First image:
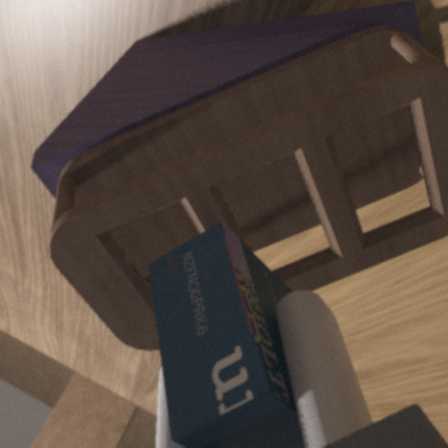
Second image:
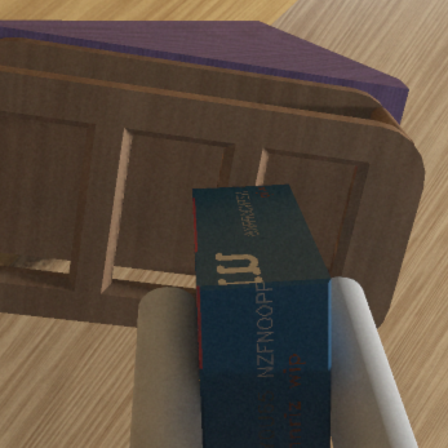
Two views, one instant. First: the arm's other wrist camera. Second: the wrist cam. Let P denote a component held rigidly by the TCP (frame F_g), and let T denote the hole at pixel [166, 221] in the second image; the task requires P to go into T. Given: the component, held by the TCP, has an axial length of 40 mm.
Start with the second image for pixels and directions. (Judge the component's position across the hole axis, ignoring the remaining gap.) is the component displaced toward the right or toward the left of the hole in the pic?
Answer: toward the right
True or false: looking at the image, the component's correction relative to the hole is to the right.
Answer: False
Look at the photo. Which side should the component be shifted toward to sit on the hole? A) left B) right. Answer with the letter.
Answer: A
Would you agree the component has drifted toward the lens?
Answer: No
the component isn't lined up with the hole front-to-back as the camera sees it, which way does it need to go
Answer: forward, toward the camera
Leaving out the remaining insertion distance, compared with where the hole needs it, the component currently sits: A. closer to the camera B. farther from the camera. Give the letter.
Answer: B
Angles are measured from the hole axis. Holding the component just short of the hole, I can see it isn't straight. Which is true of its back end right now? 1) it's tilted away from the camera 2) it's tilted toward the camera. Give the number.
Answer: 2
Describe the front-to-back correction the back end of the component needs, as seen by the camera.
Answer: Leaning away from the camera
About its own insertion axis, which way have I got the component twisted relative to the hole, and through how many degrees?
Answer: Counterclockwise, through 11 degrees.
